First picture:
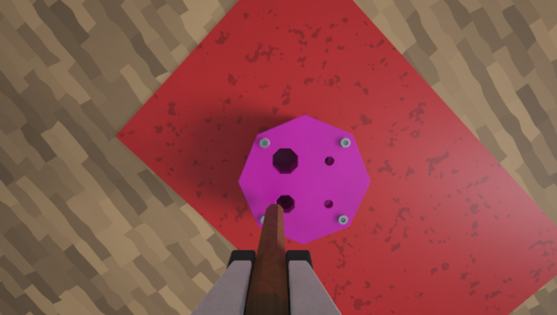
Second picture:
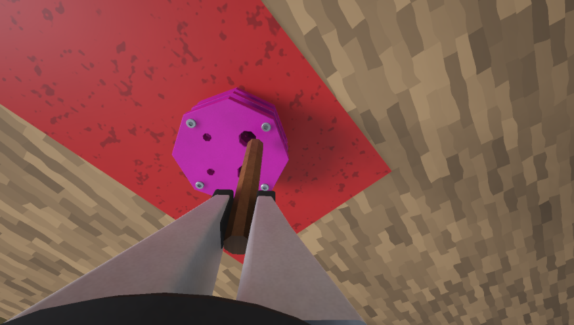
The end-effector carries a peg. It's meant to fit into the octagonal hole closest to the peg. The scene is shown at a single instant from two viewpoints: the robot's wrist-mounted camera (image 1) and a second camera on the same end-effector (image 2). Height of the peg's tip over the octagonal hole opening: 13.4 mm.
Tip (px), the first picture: (274, 212)
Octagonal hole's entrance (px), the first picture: (285, 204)
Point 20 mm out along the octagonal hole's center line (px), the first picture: (285, 214)
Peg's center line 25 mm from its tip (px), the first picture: (273, 226)
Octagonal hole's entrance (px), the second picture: (247, 139)
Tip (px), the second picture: (255, 145)
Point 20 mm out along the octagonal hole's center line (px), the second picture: (244, 150)
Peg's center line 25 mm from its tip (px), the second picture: (252, 164)
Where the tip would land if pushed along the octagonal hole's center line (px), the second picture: (257, 138)
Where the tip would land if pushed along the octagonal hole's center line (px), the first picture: (274, 205)
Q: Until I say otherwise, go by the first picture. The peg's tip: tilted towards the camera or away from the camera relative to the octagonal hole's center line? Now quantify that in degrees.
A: 3° away
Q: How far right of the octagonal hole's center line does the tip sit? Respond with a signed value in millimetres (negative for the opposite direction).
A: -7.1
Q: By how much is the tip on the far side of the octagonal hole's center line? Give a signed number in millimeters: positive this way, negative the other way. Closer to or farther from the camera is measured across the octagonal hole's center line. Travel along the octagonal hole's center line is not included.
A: 0.8
